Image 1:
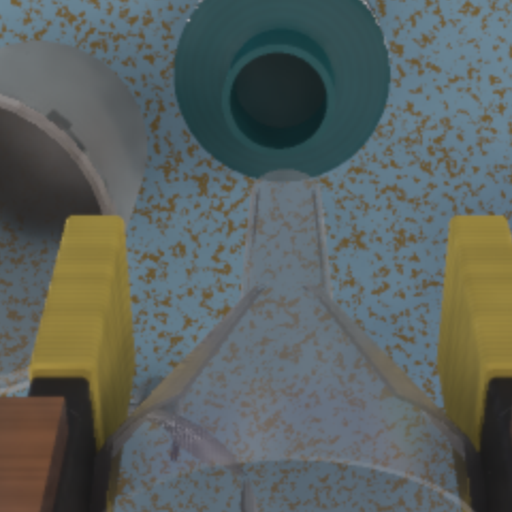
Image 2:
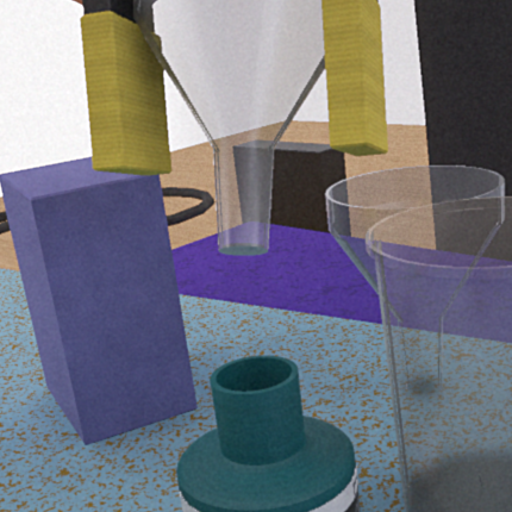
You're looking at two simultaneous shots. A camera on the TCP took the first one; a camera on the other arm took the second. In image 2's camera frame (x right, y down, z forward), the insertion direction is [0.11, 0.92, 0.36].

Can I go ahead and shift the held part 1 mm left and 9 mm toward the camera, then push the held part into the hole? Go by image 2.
No. Tilt the held part's back end 8° left and 28° toward the camera, pivoting on its tip. Then make that move, and guide it straight in.
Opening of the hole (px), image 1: [278, 101]
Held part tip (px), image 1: [285, 194]
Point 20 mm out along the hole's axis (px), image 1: [274, 129]
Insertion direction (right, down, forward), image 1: [0.03, -0.33, 0.94]
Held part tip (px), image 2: [243, 250]
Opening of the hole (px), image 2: [253, 373]
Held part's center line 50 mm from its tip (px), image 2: [244, 26]
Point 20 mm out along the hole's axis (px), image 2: [242, 285]
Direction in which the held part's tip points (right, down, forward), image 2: [0.00, 0.99, -0.12]
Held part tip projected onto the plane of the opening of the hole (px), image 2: [257, 356]
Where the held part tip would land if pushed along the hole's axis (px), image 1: [289, 153]
